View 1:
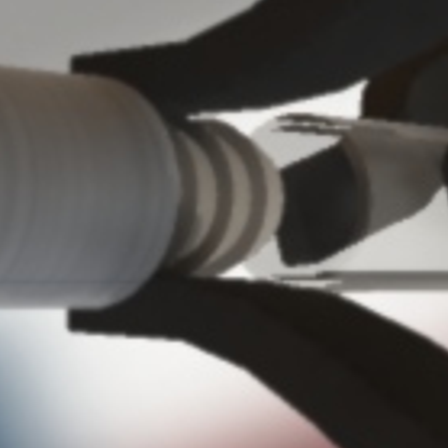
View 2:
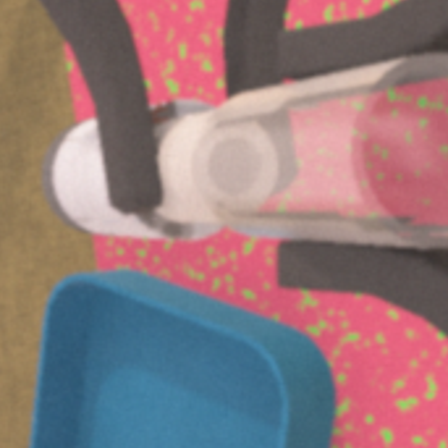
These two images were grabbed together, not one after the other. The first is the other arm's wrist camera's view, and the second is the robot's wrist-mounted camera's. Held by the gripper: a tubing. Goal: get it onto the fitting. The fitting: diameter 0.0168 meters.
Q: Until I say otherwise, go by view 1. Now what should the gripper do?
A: It's lined up and straight, so slide it straight on.
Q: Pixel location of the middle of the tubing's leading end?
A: (292, 202)
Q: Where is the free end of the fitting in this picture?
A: (231, 199)
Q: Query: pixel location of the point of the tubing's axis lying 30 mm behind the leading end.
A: (439, 209)
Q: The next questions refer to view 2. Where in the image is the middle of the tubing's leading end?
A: (262, 164)
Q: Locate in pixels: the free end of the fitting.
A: (235, 166)
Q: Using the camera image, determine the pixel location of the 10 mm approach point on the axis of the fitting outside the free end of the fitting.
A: (260, 164)
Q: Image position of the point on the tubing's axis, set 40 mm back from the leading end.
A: (396, 153)
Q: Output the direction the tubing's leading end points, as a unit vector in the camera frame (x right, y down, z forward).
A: [-0.28, -0.01, 0.96]
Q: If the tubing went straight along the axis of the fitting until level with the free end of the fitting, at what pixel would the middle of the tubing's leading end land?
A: (235, 166)
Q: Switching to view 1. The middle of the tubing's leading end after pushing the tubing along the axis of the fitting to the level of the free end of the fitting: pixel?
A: (231, 199)
